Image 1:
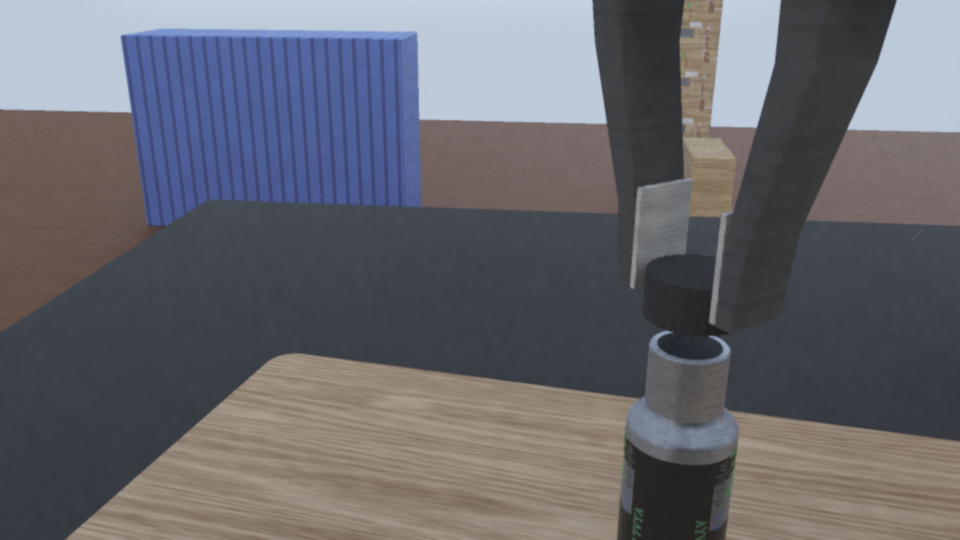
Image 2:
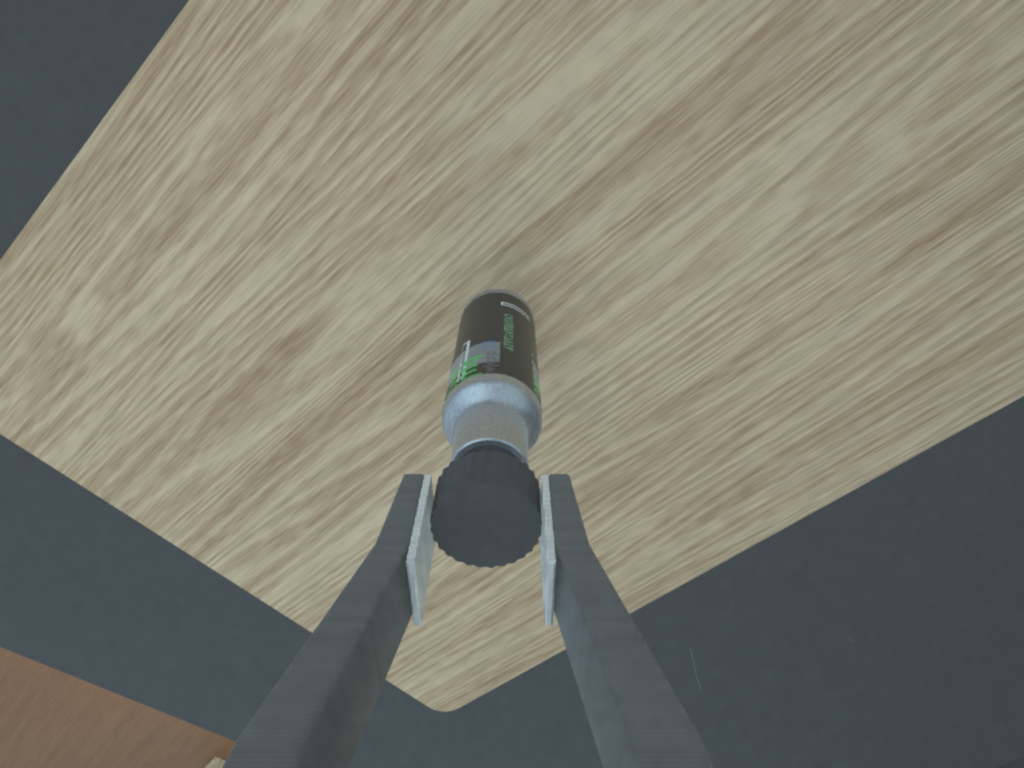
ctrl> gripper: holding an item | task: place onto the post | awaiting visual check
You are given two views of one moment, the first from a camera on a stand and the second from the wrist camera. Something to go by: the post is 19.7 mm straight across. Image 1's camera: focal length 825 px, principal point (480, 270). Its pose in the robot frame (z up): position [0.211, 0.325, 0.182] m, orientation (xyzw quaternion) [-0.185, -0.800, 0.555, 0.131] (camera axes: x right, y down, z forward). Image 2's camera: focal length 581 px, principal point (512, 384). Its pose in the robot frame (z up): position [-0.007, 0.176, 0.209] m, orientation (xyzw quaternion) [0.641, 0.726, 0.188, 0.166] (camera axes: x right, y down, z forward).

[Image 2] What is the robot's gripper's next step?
It's lined up and straight, so slide it straight on.
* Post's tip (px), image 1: (689, 345)
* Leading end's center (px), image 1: (693, 315)
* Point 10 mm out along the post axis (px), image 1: (693, 308)
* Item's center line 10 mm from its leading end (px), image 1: (696, 277)
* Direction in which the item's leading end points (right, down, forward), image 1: [0.00, 0.94, 0.35]
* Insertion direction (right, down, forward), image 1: [0.00, 0.94, 0.35]
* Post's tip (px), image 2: (489, 471)
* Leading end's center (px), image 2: (488, 492)
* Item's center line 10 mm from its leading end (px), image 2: (486, 522)
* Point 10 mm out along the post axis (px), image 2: (487, 498)
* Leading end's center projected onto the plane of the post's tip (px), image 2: (489, 471)
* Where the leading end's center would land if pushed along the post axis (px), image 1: (690, 345)
